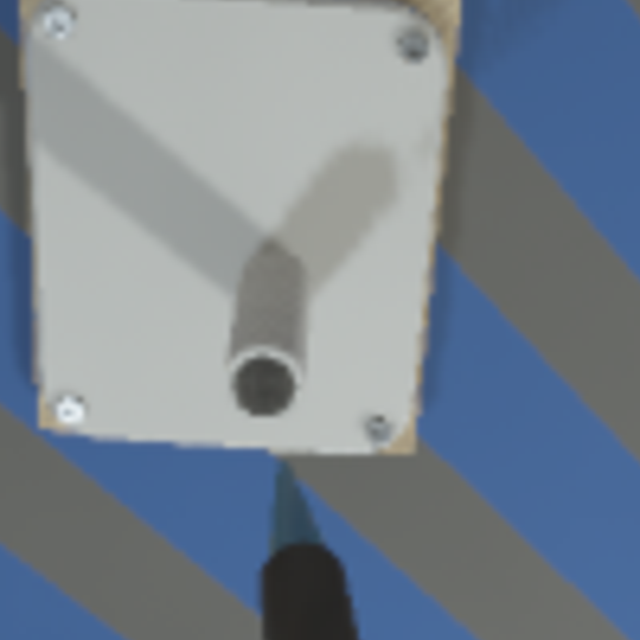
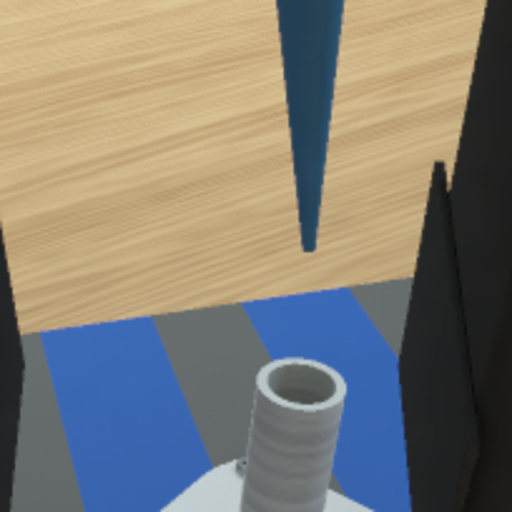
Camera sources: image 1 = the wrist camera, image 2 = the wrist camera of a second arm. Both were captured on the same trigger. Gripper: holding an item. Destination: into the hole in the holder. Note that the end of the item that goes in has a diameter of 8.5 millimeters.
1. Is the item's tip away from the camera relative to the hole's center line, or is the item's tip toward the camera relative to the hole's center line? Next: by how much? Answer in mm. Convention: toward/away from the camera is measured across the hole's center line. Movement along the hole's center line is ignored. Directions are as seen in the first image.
Away, 3.2 mm
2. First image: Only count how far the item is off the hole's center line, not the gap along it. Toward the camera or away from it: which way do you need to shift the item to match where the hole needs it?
Toward
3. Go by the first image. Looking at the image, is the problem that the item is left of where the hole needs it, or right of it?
It's right of it.
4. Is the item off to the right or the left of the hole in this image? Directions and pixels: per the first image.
The right
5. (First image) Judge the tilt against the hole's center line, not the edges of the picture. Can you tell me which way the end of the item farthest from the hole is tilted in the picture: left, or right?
Right
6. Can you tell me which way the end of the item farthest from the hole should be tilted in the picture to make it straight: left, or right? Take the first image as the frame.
Left
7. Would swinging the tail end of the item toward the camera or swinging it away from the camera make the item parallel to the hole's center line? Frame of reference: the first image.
Away
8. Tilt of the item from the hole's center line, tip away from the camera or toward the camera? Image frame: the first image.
Away
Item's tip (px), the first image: (283, 465)
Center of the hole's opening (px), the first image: (263, 387)
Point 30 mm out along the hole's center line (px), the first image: (253, 482)
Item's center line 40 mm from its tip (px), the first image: (303, 590)
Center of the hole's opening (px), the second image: (301, 383)
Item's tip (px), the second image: (308, 249)
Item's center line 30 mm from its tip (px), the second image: (310, 25)
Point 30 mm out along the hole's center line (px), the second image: (333, 181)
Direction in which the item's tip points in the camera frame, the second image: [0.04, 0.78, 0.62]
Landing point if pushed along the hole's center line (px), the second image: (291, 362)
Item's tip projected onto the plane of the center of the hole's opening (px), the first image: (288, 410)
